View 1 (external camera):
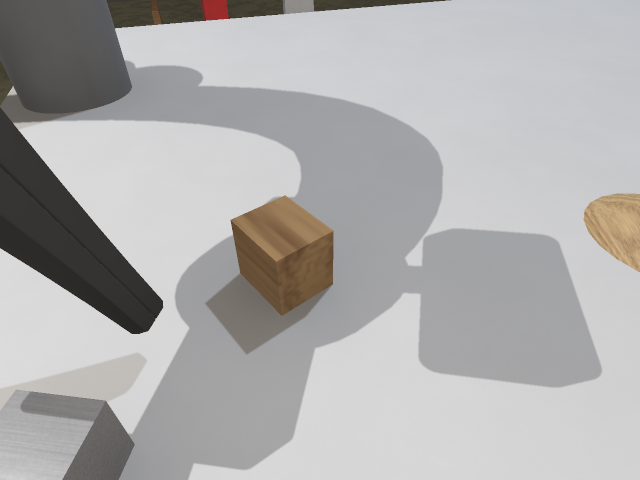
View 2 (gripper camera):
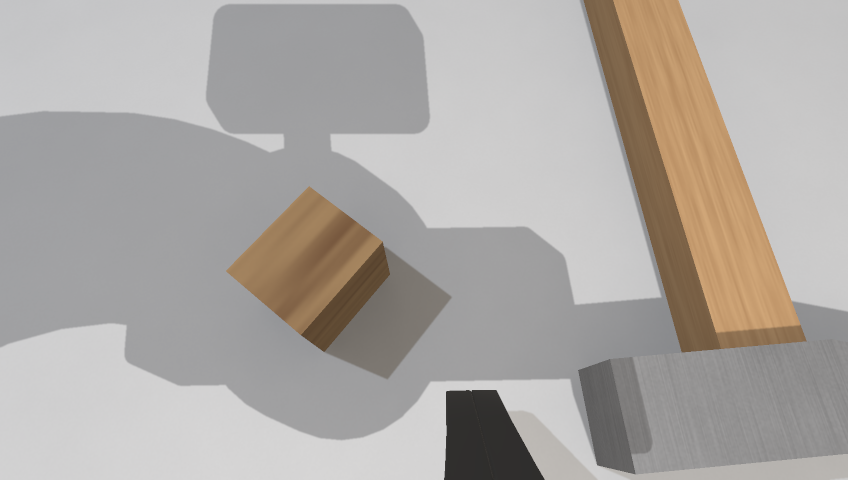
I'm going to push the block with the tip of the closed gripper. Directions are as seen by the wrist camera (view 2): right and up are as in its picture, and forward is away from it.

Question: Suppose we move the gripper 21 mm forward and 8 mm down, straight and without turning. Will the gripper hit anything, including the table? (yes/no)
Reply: yes

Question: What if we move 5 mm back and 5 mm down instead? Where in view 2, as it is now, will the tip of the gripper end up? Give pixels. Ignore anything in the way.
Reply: (472, 426)

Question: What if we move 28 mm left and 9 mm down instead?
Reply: (363, 435)

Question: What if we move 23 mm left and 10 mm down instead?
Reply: (381, 438)

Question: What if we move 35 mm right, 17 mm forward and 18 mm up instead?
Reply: (581, 320)
